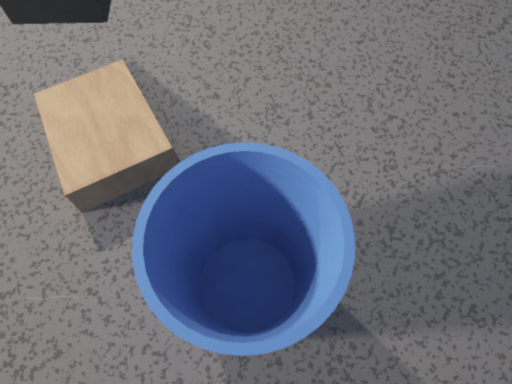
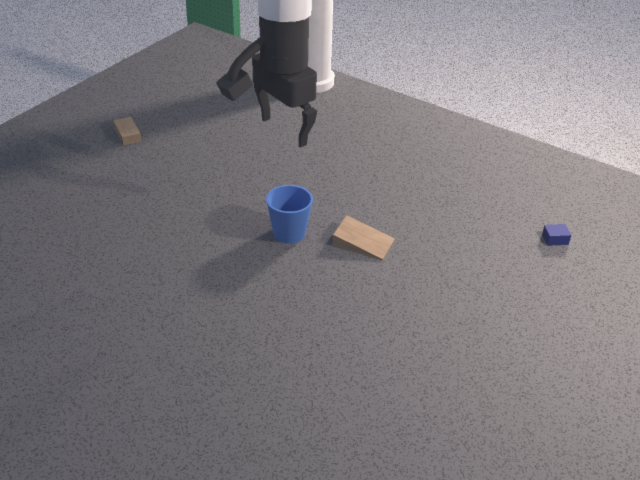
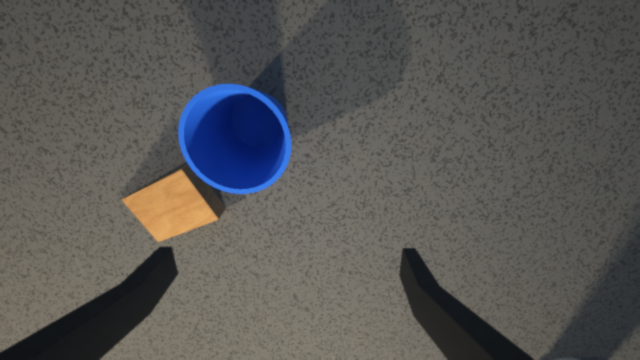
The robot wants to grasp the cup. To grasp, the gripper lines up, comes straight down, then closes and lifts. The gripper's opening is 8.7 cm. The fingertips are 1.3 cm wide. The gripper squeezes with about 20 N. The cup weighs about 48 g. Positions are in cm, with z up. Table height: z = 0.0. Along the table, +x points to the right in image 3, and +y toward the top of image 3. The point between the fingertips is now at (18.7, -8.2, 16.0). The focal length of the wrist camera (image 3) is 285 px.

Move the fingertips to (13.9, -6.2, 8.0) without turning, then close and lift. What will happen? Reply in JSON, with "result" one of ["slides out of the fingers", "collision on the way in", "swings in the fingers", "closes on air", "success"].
{"result": "closes on air"}

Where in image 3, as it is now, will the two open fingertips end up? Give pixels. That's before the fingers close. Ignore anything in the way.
(154, 150) and (293, 150)

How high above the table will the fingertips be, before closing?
8.0 cm

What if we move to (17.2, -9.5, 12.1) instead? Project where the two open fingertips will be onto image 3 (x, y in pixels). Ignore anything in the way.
(186, 232) and (350, 232)

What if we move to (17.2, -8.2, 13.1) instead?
(173, 222) and (354, 222)

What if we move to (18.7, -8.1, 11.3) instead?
(217, 202) and (379, 203)
